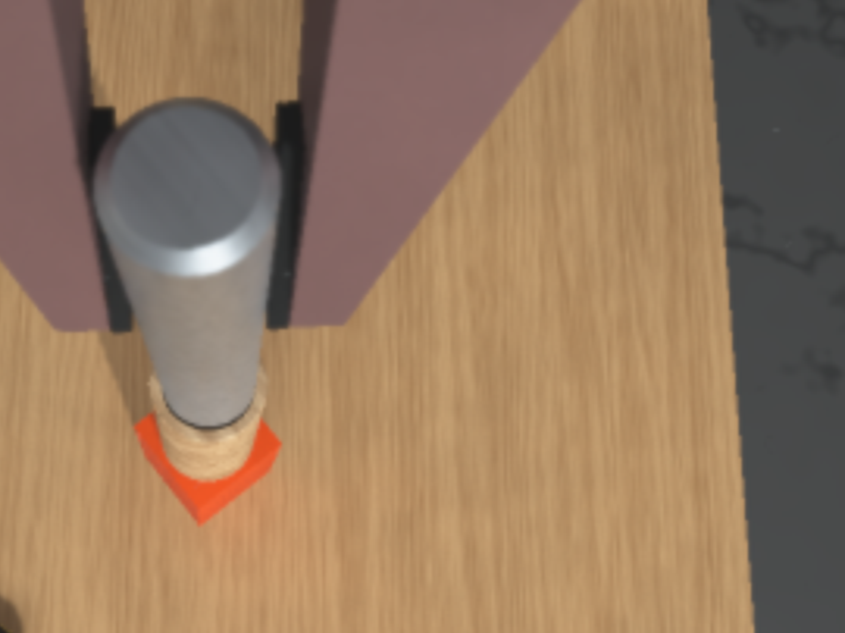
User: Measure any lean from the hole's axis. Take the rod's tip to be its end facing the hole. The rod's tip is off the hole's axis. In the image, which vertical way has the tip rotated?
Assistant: Up
